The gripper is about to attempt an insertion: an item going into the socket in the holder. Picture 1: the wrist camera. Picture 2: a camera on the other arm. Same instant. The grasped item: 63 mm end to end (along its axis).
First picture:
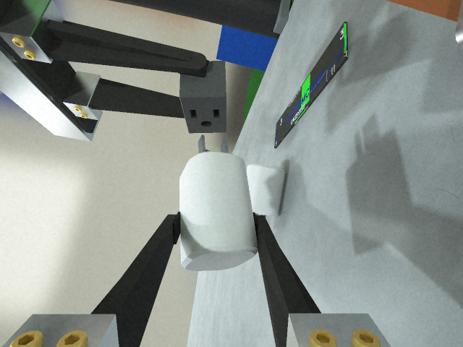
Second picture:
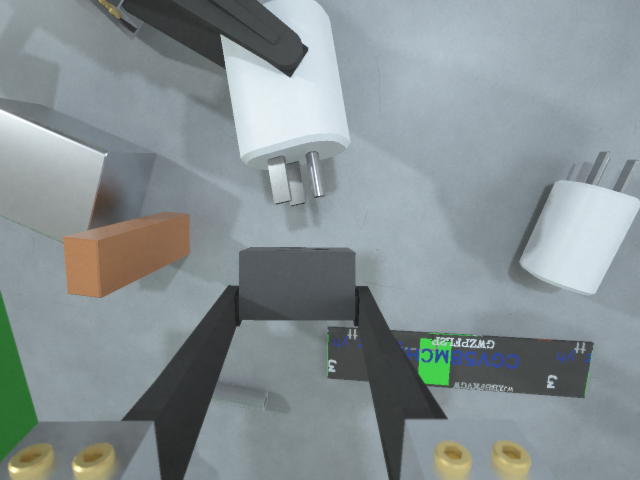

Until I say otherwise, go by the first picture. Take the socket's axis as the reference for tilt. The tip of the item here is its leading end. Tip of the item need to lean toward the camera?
Yes

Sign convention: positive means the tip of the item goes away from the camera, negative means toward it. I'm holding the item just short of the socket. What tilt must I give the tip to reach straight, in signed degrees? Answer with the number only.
-10

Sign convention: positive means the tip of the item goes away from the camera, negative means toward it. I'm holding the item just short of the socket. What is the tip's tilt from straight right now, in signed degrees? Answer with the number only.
10

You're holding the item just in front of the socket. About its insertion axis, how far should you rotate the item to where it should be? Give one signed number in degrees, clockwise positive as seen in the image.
-23°

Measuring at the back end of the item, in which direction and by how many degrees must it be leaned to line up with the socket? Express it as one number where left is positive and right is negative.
+3°

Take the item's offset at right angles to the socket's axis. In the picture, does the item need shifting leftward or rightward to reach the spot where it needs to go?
It needs shifting leftward.

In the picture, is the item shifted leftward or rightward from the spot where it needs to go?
It's shifted rightward.
